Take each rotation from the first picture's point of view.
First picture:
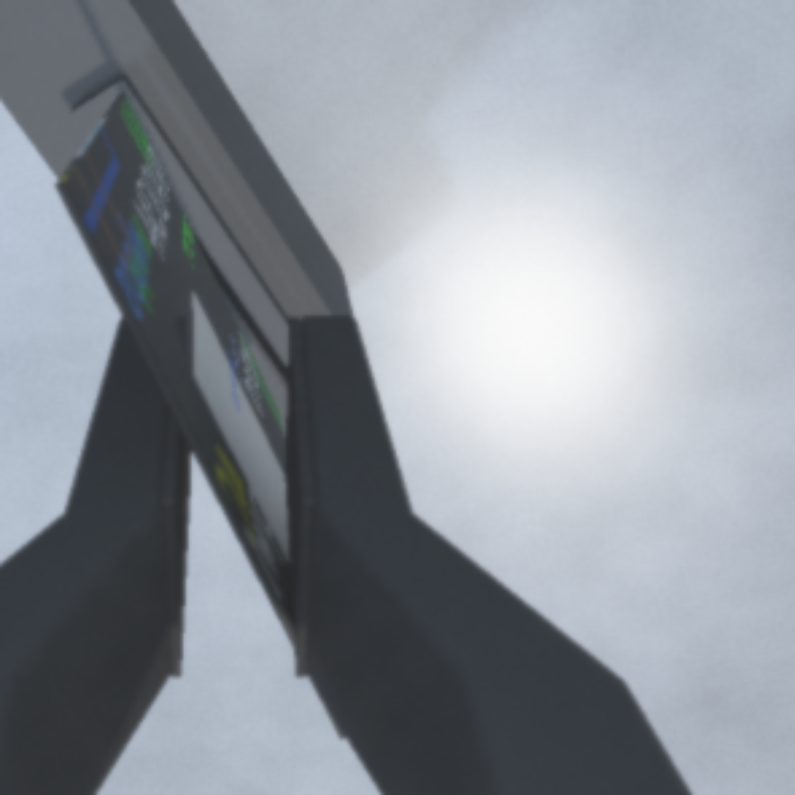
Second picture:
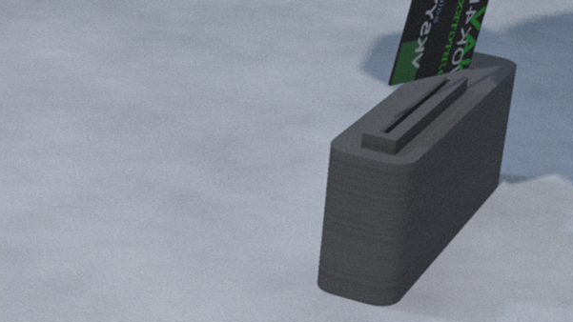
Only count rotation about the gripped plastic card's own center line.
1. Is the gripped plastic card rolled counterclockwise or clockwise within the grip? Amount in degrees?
25° counterclockwise
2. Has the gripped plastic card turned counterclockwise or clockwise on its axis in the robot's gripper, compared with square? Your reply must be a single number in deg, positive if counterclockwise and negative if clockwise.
25
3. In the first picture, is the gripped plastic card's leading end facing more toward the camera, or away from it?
Away
